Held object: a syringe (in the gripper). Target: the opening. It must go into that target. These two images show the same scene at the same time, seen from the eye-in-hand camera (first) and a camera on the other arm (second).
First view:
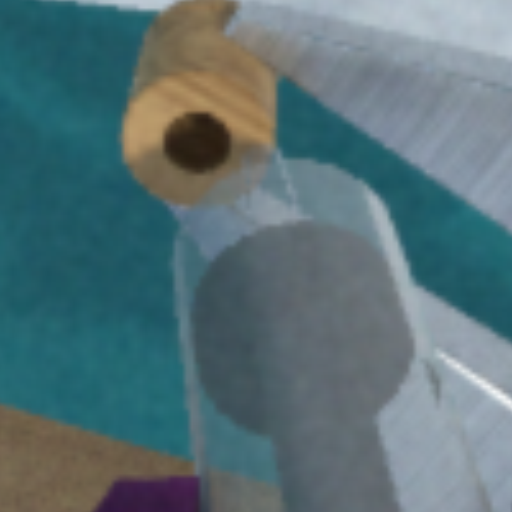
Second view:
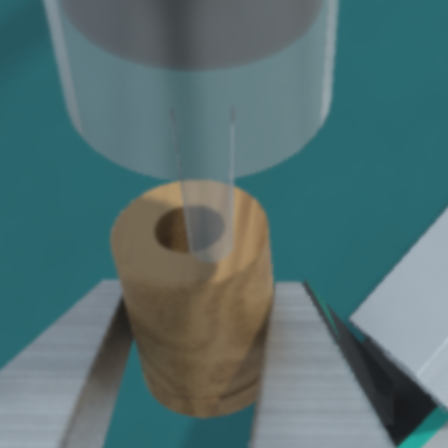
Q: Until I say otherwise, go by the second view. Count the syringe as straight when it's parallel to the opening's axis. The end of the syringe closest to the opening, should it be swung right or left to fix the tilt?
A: It should be swung right.

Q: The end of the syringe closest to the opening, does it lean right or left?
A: It leans left.

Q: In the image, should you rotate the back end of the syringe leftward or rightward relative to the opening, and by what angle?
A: Leftward, 3°

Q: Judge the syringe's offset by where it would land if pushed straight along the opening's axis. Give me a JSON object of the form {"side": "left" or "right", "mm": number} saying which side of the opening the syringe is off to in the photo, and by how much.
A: {"side": "right", "mm": 1.9}

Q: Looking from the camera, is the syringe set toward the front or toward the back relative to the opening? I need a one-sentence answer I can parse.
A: It is set toward the front.

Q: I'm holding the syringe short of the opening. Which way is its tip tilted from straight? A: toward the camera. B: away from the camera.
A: B
